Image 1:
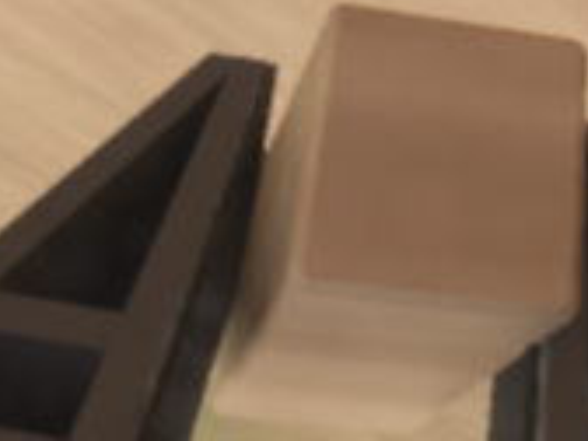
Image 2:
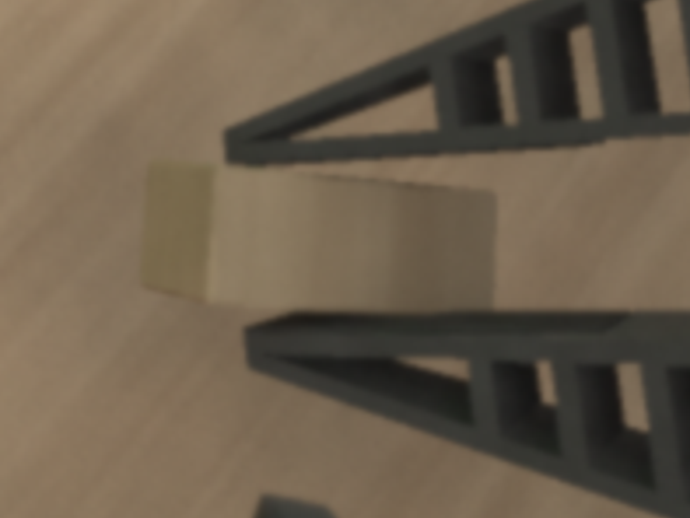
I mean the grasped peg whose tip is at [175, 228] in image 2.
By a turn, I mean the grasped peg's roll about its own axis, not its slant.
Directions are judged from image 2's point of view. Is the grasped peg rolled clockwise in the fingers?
yes
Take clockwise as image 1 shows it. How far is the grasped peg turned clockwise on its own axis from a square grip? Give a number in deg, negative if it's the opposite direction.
-5
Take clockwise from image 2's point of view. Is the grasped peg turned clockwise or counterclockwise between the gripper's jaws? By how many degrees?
clockwise, 5°
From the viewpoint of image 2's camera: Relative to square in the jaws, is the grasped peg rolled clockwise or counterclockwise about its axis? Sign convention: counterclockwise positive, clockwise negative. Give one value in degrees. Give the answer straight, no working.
-5
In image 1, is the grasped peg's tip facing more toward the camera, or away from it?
away
